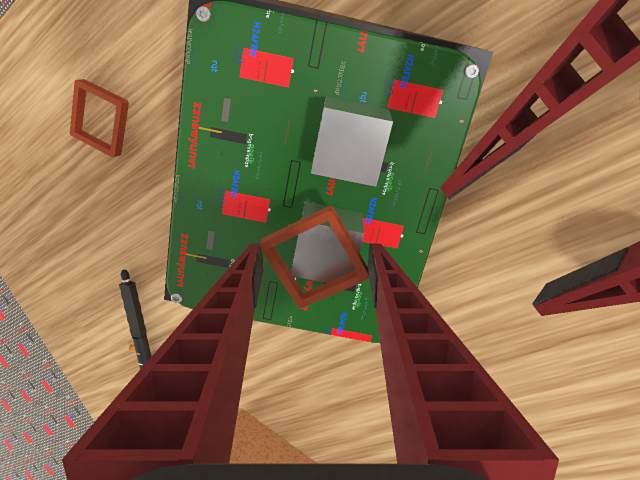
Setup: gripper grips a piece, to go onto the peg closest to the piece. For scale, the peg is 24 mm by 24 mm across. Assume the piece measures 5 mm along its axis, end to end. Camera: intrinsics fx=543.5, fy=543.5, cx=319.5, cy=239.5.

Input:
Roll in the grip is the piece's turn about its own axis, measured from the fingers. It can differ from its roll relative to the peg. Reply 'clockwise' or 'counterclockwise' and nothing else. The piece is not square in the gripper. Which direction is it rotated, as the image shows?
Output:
counterclockwise
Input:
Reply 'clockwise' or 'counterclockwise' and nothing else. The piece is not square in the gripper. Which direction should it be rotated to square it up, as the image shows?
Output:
clockwise
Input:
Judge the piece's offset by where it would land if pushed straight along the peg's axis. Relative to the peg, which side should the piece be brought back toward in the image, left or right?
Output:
Right
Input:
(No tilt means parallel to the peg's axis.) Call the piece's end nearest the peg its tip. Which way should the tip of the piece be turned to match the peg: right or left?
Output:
Left
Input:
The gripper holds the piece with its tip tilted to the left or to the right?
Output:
The tip is tilted to the right.
